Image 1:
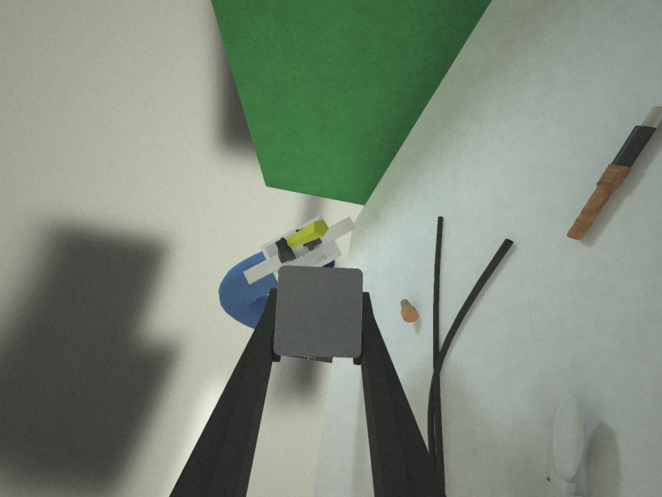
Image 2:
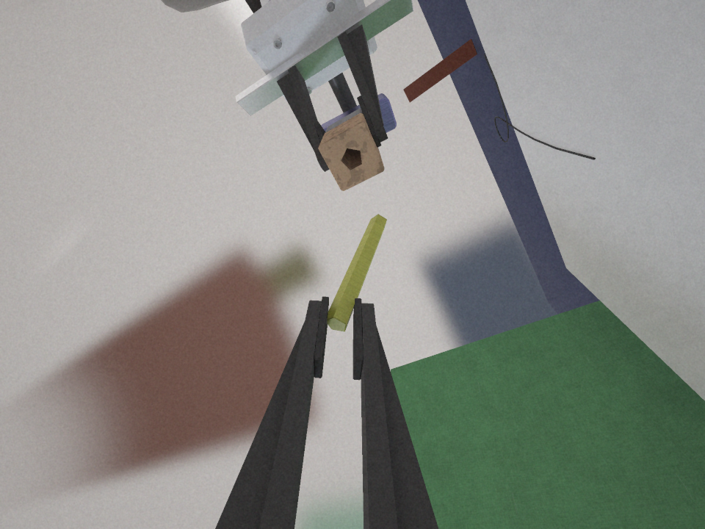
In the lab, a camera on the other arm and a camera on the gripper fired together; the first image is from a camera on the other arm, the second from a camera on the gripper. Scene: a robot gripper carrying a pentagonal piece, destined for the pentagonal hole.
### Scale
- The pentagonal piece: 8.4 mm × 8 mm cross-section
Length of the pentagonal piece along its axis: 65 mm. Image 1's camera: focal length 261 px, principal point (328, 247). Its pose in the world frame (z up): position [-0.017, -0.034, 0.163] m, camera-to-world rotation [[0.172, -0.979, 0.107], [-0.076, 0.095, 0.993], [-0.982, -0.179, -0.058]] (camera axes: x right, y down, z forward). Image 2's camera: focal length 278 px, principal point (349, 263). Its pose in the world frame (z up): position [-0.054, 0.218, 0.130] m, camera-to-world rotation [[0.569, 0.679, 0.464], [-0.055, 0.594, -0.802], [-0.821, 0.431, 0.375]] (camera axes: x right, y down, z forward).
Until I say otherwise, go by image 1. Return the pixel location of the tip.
(320, 227)

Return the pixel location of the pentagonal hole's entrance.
(319, 296)

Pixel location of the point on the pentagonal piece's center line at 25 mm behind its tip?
(306, 234)

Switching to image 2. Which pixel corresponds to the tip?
(379, 221)

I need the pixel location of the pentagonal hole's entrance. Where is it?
(352, 158)

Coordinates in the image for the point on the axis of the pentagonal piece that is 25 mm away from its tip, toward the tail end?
(366, 251)

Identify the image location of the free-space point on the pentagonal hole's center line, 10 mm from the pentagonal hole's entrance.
(351, 165)

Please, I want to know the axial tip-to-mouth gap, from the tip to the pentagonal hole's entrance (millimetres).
3.9

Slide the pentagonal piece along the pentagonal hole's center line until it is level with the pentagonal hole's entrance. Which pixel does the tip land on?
(378, 217)

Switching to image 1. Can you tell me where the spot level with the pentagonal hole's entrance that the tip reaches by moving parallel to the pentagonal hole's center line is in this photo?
(320, 226)

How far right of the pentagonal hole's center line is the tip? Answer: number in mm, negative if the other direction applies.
0.4

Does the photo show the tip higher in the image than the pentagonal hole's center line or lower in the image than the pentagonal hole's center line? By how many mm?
32.5 mm higher

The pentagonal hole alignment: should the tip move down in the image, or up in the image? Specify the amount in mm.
32.5 mm down

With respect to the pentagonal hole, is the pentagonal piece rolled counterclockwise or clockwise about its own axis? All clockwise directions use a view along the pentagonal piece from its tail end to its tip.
clockwise

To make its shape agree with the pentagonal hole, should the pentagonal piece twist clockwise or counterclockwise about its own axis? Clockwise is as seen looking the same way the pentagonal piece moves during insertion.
counterclockwise
